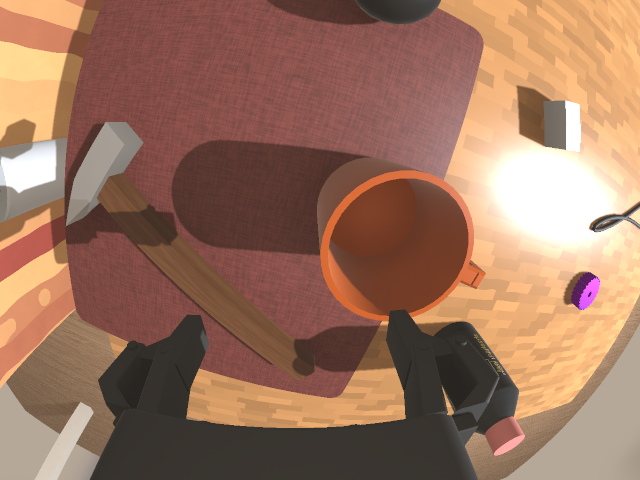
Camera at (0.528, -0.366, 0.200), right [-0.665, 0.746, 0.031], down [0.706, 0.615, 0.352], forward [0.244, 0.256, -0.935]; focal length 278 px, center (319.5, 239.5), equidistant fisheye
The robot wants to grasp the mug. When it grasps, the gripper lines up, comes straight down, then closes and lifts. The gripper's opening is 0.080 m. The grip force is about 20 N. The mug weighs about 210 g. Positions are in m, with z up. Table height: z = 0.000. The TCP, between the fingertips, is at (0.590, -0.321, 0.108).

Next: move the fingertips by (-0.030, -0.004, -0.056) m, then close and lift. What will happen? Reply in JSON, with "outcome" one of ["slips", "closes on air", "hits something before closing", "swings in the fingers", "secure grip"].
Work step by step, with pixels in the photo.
Open fingertips: (257, 233) and (395, 229)
Their height above the table: 0.052 m
Way in: clear.
The fingers overlap it by 0.031 m from their tips.
Width at the pads: 0.006 m
Once gripped, the pads press on it about 5° from head-on.
Weight: about 210 g
Center of mass: (388, 227), 0.043 m horizontally from the middle of where it's gripped
The pads can hold that.
Answer: {"outcome": "secure grip"}

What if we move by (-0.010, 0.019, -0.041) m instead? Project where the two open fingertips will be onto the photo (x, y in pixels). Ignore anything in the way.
(264, 294) and (404, 287)

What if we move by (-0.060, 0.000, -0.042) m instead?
(294, 206) and (445, 203)

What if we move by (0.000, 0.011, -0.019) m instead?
(234, 318) and (392, 312)

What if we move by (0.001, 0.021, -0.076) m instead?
(264, 278) and (379, 274)
